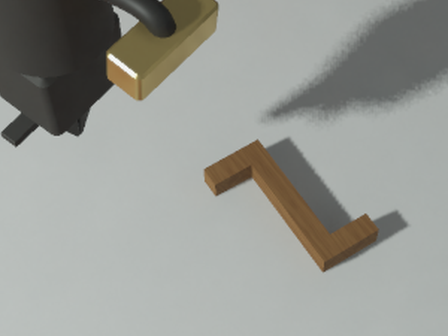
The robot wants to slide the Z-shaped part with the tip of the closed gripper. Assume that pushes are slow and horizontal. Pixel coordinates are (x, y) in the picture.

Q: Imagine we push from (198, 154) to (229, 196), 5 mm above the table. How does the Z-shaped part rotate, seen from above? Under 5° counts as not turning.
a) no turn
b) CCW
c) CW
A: b

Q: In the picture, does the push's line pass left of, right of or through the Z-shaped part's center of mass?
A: Left of it
